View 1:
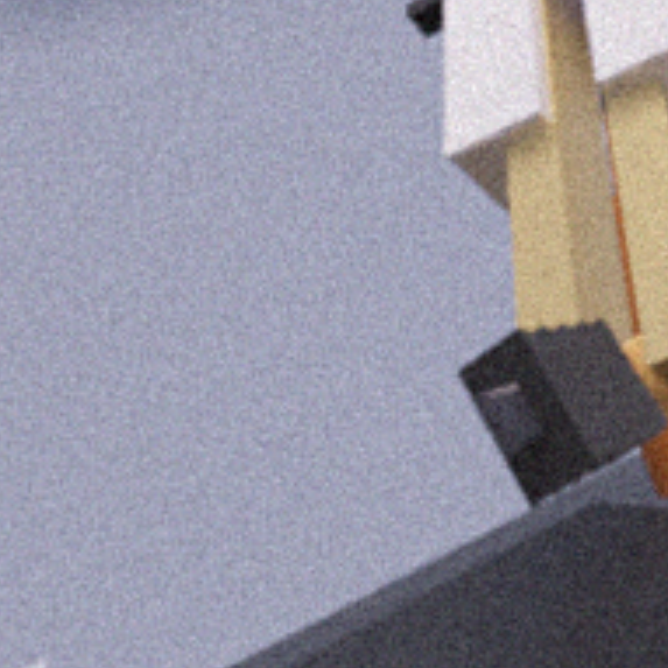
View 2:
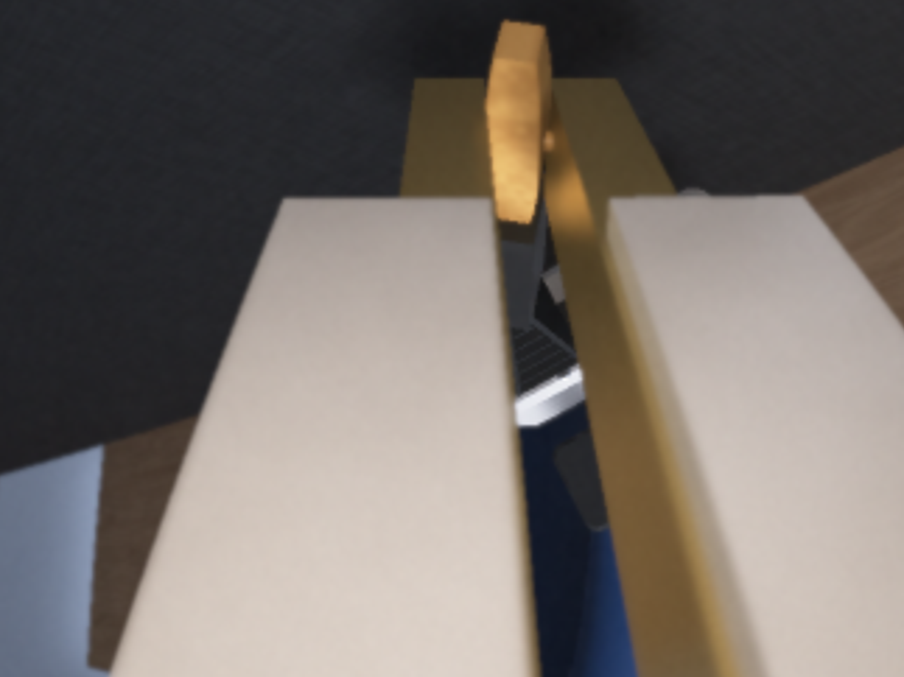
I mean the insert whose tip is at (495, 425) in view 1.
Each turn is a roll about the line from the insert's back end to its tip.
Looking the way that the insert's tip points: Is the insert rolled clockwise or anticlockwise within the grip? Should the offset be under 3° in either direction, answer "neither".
Clockwise
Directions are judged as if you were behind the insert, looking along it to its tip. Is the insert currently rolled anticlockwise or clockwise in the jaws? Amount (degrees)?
Clockwise, 13°
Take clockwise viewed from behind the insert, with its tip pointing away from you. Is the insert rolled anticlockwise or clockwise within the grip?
Clockwise
